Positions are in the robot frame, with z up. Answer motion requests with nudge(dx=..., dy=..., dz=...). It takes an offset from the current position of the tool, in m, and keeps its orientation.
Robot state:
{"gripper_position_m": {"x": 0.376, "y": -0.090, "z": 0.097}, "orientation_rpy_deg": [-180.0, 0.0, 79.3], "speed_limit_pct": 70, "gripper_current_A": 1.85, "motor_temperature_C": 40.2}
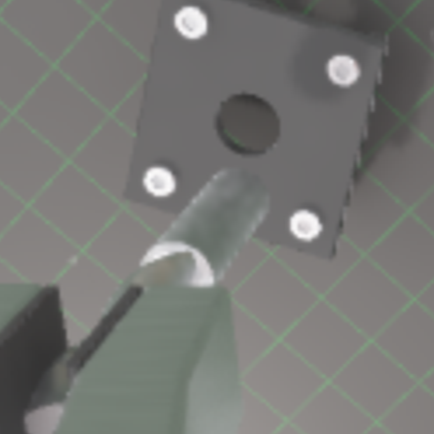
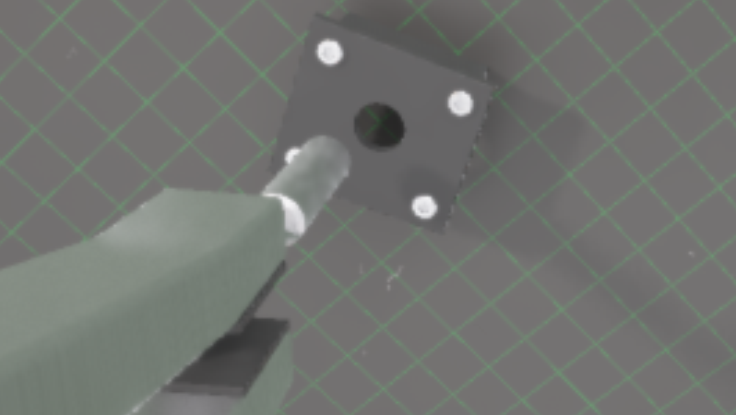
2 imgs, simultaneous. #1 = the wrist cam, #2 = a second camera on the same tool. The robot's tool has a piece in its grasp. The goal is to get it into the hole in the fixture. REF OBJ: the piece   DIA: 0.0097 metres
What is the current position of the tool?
{"x": 0.376, "y": -0.090, "z": 0.097}

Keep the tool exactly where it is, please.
nudge(dx=0.000, dy=0.000, dz=0.000)
